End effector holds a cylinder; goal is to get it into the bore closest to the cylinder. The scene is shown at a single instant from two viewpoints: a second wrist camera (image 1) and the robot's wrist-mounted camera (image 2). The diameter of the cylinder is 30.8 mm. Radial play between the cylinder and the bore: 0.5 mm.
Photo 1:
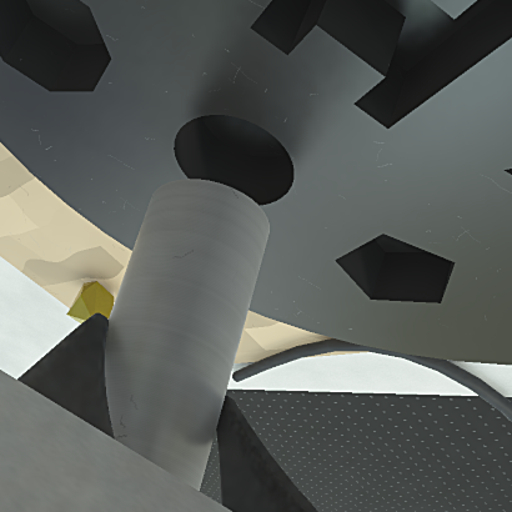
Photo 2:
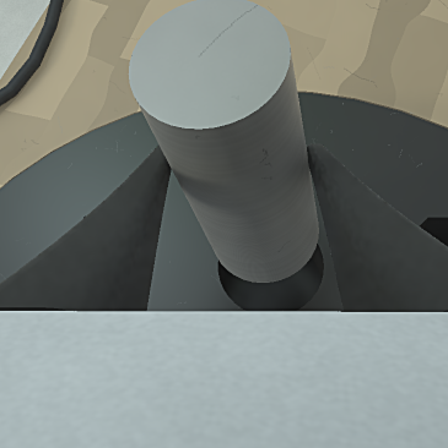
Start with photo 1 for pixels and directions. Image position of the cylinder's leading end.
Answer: (208, 219)
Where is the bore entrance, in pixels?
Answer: (232, 163)
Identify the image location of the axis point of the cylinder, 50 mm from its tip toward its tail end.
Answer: (152, 401)
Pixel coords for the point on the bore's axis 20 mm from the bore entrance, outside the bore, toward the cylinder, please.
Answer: (205, 225)
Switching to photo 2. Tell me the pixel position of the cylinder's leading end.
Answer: (264, 231)
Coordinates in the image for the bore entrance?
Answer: (270, 264)
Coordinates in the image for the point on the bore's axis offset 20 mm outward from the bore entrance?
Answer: (268, 238)
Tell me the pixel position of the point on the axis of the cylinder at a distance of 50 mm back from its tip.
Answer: (235, 141)
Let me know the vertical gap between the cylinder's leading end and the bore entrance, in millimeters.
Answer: 14.8 mm
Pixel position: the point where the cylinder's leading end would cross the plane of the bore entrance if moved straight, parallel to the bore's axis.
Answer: (266, 251)
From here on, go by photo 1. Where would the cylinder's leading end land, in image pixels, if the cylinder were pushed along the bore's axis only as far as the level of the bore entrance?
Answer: (228, 174)
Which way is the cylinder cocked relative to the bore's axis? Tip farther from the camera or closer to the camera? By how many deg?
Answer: Closer, 1°
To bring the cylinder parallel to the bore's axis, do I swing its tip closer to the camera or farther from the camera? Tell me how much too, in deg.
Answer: Farther, 1°
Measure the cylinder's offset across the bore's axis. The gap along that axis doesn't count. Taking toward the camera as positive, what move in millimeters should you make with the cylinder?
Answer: 4.6 mm
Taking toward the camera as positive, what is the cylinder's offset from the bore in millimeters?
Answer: -4.6 mm
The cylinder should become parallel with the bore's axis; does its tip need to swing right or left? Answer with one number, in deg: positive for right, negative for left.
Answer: +5
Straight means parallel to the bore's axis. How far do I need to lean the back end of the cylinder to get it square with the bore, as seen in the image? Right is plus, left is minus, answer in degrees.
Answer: -5°
